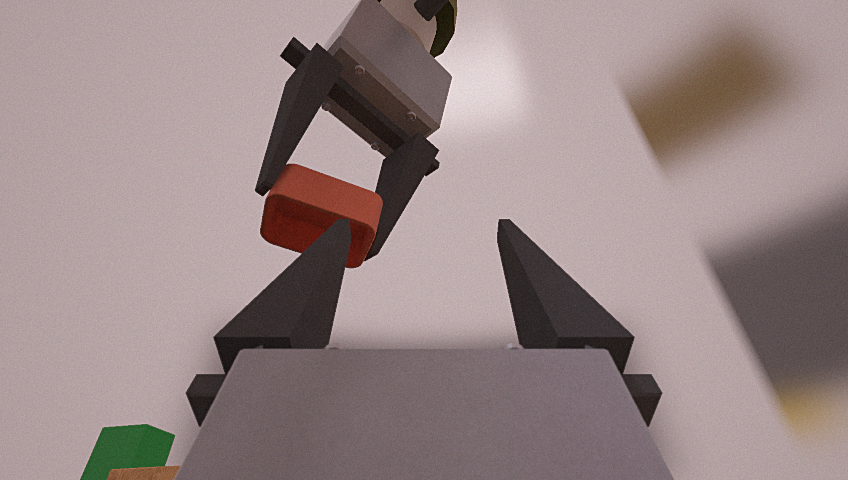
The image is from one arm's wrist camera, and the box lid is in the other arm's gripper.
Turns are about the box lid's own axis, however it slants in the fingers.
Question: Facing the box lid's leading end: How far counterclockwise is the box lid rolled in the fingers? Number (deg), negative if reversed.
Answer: 22
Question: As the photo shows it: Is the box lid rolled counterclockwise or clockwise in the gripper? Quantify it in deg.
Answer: Counterclockwise, 22°
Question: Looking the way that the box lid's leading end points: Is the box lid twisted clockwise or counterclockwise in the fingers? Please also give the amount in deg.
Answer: Clockwise, 22°
